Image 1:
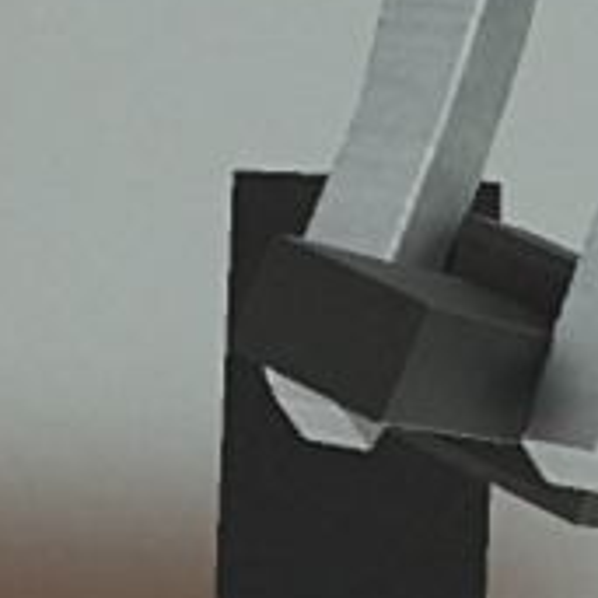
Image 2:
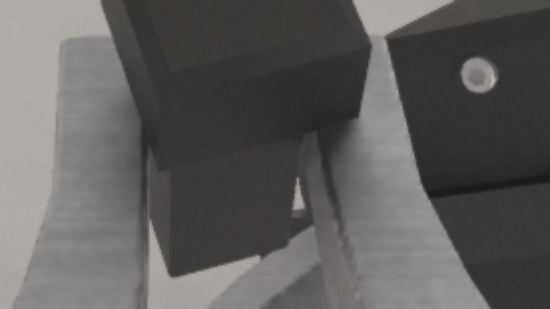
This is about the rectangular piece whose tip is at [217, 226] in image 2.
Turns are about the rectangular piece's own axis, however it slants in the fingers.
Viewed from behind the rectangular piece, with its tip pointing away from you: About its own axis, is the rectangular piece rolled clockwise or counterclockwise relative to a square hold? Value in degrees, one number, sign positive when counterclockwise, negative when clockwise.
16

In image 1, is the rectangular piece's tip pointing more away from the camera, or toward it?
Toward

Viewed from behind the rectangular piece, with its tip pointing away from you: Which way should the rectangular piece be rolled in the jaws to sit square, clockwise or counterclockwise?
Clockwise

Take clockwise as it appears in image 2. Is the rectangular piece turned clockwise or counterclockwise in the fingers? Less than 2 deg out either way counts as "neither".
Counterclockwise
